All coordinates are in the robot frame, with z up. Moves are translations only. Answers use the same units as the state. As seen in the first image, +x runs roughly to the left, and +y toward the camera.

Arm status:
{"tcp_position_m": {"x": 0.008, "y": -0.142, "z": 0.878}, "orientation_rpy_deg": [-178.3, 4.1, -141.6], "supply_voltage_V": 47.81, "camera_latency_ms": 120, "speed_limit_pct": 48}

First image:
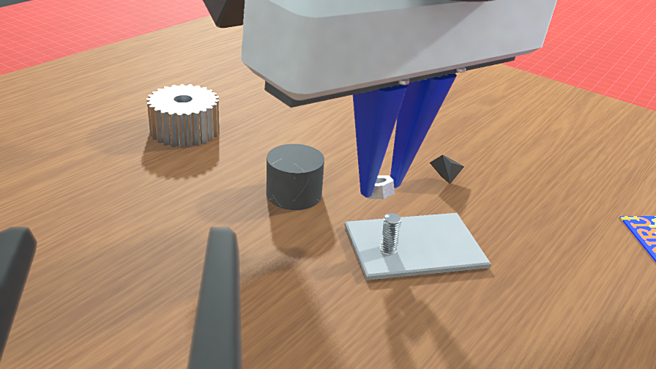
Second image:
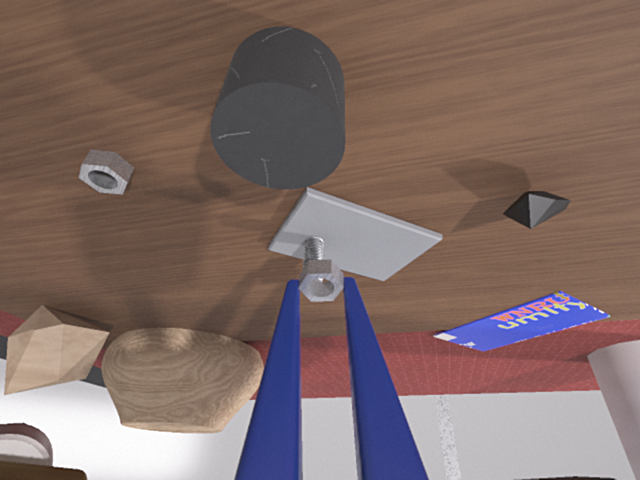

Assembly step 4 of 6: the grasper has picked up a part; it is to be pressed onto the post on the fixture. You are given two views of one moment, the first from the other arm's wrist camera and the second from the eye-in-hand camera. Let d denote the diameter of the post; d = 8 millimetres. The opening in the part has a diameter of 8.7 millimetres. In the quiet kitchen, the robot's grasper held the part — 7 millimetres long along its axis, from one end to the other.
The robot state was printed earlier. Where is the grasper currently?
{"x": 0.008, "y": -0.142, "z": 0.878}
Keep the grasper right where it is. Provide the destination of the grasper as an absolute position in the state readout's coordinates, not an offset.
{"x": 0.008, "y": -0.142, "z": 0.878}
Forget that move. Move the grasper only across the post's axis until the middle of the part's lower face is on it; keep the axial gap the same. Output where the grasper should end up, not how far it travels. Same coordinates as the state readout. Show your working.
Now at {"x": 0.008, "y": -0.142, "z": 0.878}
Move by {"x": -0.005, "y": 0.013, "z": 0.000}
x: 0.008 - 0.005 = 0.003
y: -0.142 + 0.013 = -0.129
z: 0.878 + 0.000 = 0.878
Answer: {"x": 0.003, "y": -0.129, "z": 0.878}
